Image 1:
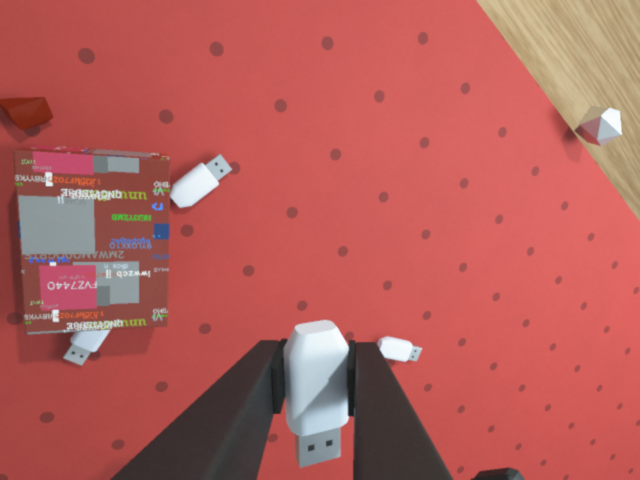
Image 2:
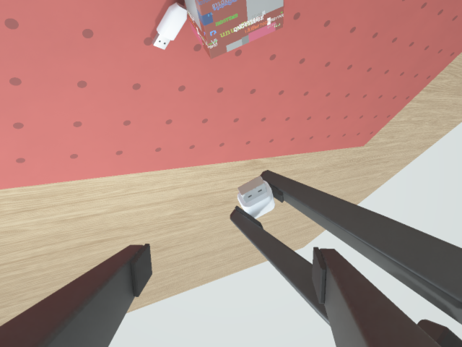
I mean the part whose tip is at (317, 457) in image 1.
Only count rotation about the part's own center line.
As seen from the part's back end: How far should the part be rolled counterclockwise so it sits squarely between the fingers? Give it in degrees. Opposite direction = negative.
-25
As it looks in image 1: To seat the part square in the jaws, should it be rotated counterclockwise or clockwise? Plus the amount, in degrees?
25° clockwise
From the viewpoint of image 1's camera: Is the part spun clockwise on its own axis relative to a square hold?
no
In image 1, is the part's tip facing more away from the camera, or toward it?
away
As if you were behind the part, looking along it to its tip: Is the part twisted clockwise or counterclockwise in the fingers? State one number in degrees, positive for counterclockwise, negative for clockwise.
25
